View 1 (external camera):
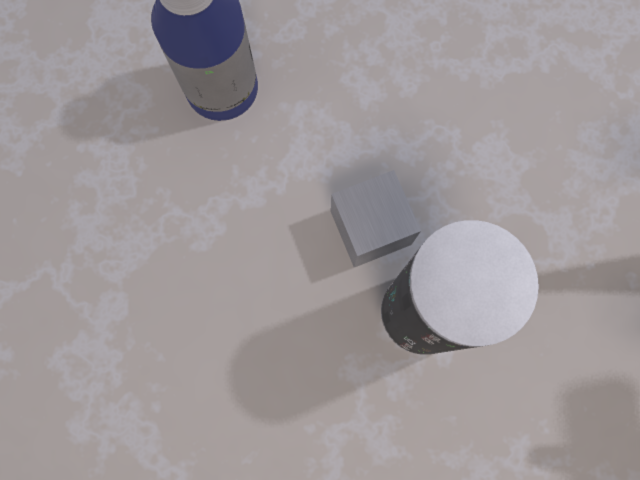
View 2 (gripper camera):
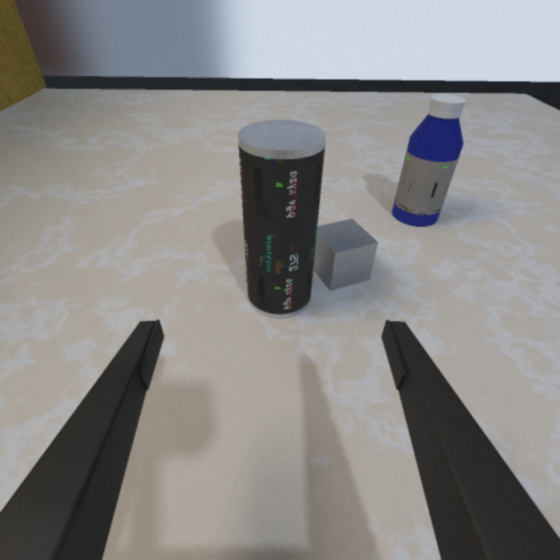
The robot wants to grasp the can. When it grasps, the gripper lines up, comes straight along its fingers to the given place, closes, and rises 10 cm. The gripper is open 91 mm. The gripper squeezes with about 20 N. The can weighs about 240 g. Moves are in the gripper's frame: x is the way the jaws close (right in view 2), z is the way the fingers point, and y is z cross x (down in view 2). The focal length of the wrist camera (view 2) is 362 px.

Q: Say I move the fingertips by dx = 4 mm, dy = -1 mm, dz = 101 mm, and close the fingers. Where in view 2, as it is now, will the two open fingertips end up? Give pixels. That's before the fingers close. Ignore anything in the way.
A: [206, 204] and [352, 206]

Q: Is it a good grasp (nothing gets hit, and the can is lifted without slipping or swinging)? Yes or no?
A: No

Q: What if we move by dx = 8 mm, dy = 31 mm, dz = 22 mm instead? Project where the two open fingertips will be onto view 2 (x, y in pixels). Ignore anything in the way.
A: [200, 336] and [377, 336]

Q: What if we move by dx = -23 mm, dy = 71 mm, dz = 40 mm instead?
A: [163, 356] and [309, 356]

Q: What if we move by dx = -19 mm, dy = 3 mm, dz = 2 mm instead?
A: [120, 328] and [337, 328]

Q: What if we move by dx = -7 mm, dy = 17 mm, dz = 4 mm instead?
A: [156, 347] and [358, 347]

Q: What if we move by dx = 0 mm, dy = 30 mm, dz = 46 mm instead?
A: [192, 302] and [354, 302]

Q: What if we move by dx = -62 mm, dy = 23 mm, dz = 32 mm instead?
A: [63, 310] and [241, 310]

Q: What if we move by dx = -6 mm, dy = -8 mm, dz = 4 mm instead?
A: [144, 307] and [369, 308]

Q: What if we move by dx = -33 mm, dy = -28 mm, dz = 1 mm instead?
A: [56, 273] and [308, 274]
